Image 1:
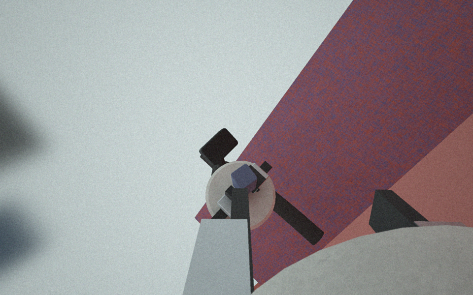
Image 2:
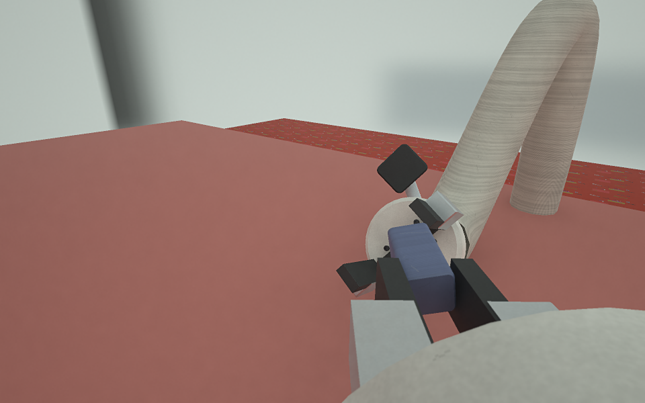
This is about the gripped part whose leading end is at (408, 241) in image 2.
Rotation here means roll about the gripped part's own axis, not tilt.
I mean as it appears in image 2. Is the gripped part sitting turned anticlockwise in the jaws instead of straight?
yes
